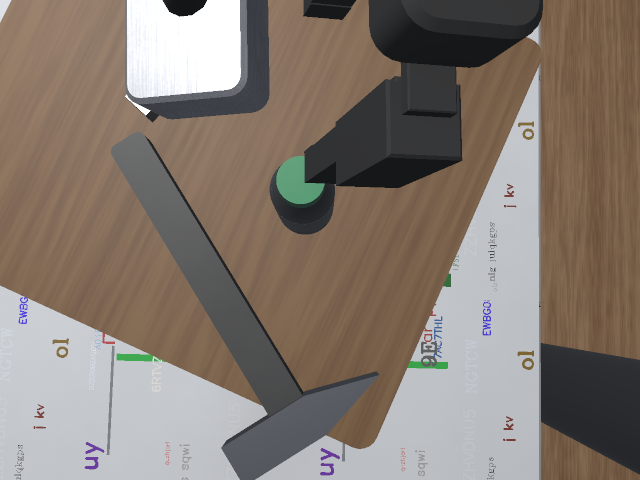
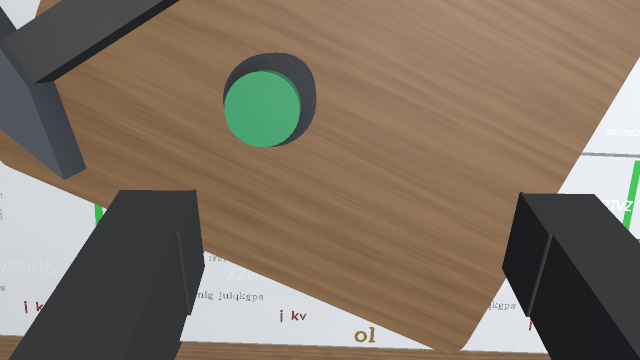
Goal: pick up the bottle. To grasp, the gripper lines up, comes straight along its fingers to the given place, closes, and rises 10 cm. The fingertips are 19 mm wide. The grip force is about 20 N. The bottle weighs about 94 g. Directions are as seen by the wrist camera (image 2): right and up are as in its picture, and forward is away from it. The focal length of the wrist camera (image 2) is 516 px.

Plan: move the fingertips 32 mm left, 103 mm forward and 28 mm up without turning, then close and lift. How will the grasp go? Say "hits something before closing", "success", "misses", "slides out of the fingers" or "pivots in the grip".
success

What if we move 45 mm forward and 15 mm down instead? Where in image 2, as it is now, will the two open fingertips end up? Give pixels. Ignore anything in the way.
(236, 267) and (452, 268)
